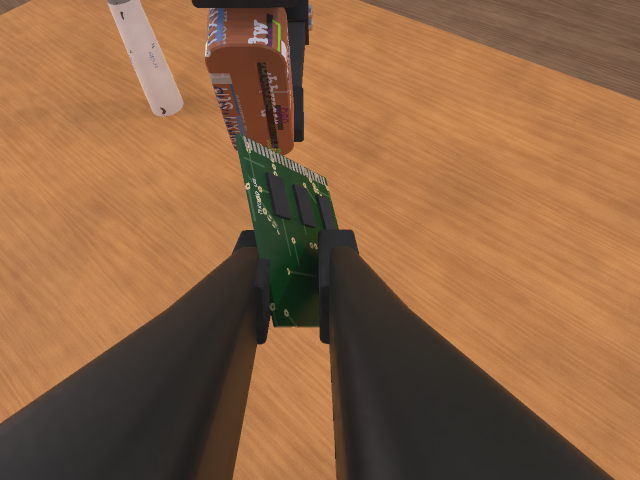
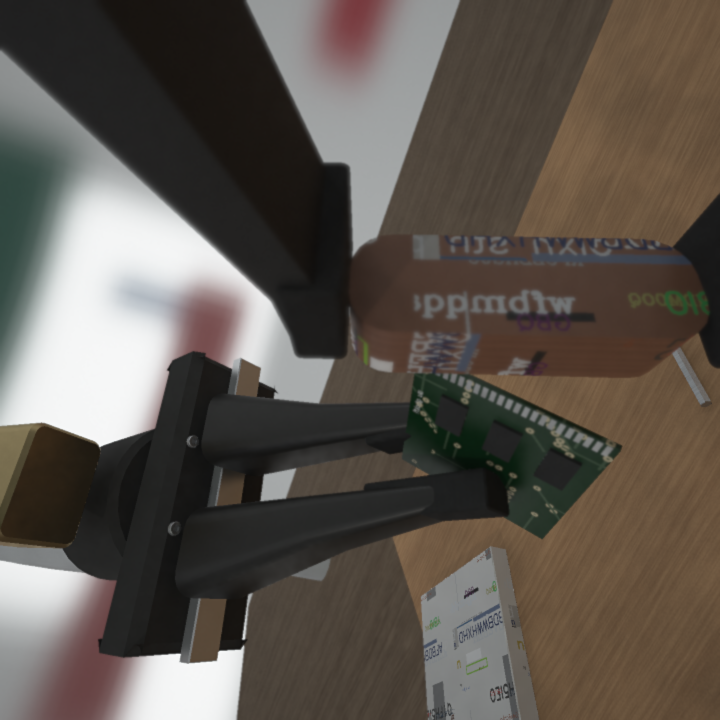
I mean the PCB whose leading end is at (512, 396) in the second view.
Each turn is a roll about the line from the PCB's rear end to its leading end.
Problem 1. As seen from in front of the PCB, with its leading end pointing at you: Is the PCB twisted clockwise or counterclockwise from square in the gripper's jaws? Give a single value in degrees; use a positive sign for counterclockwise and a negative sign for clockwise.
-31
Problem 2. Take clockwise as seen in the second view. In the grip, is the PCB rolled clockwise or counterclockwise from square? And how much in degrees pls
clockwise, 31 degrees
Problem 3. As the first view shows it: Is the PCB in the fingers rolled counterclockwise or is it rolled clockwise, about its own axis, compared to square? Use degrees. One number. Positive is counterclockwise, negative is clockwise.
31
